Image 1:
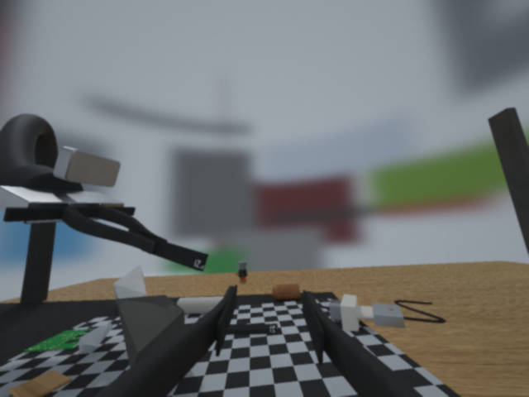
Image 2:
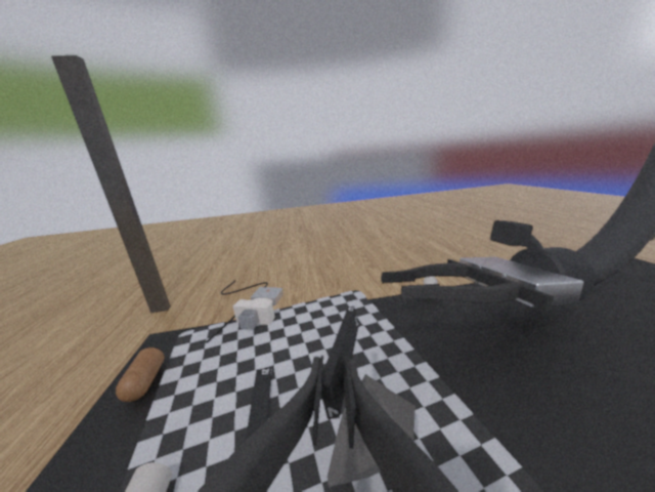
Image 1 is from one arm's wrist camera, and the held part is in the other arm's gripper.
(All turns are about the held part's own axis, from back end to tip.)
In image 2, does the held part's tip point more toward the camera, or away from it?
away

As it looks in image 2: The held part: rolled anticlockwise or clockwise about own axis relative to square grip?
anticlockwise

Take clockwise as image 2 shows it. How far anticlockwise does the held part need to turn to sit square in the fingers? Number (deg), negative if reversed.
-17

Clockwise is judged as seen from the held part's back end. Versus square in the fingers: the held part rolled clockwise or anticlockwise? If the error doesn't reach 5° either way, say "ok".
anticlockwise
